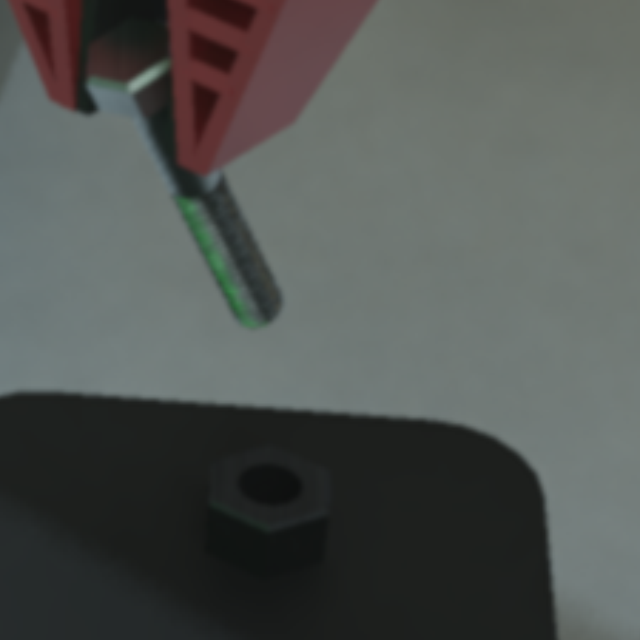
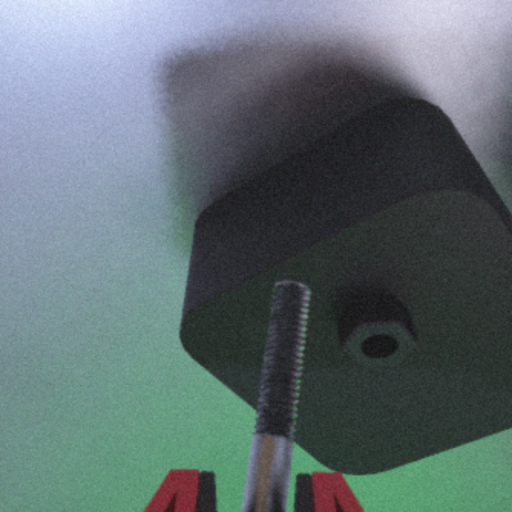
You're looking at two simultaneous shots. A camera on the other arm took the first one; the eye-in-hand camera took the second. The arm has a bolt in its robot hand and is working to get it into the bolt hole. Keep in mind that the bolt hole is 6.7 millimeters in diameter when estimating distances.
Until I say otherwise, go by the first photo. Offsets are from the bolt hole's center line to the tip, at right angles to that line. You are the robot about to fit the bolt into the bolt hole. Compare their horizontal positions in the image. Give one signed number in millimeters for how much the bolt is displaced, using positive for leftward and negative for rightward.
+3 mm

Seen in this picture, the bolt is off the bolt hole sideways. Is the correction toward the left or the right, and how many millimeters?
Toward the right, 3 mm

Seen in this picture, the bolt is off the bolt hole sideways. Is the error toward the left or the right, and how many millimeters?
Toward the left, 3 mm

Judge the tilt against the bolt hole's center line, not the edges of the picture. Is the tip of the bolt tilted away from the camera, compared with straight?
Yes

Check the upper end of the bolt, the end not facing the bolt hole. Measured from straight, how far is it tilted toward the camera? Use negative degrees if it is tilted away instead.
16°

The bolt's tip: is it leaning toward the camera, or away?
away

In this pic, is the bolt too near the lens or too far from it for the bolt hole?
Too far

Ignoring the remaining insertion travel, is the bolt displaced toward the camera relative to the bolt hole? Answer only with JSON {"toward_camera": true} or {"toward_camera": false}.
{"toward_camera": false}

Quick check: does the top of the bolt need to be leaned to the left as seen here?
No.

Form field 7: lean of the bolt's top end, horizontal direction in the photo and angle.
Left, 20°
